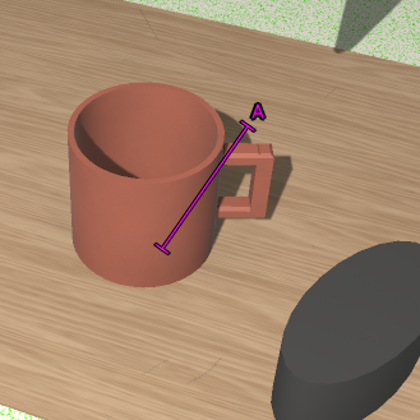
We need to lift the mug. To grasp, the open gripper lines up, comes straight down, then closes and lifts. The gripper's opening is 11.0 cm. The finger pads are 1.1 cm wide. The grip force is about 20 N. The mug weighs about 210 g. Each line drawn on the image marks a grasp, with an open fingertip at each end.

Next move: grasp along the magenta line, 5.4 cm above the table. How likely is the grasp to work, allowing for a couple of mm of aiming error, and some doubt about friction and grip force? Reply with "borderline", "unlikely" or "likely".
likely
